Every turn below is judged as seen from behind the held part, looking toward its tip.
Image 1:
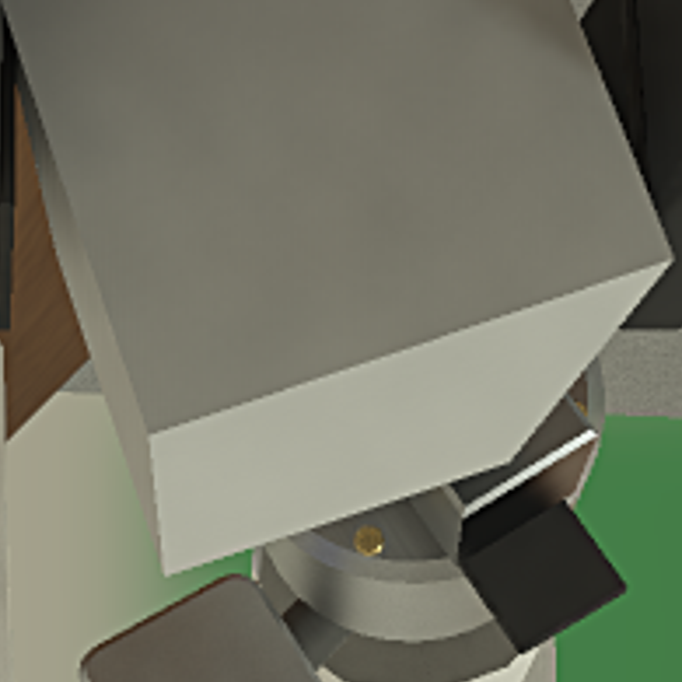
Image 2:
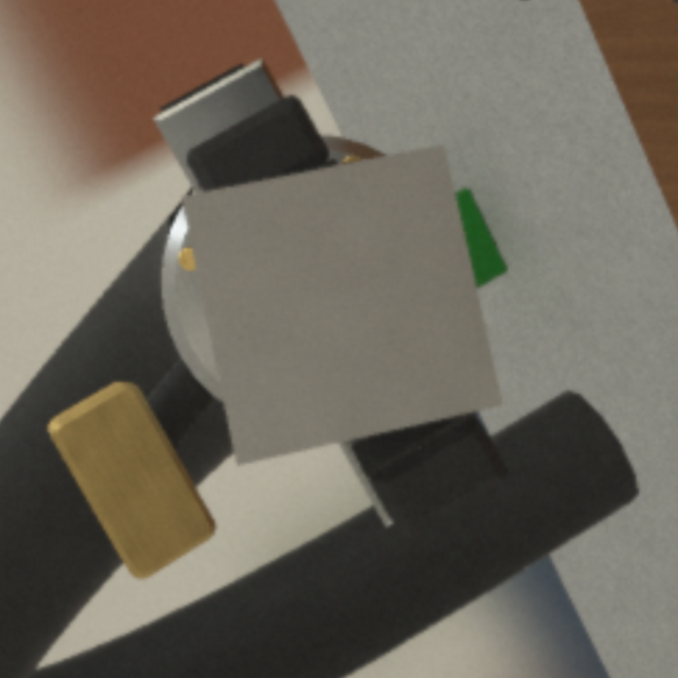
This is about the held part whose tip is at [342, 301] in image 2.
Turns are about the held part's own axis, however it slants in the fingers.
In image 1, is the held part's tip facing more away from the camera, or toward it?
away
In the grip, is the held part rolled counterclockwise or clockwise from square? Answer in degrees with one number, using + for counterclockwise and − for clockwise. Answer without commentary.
18
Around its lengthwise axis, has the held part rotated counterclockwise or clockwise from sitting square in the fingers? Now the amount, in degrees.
18° counterclockwise
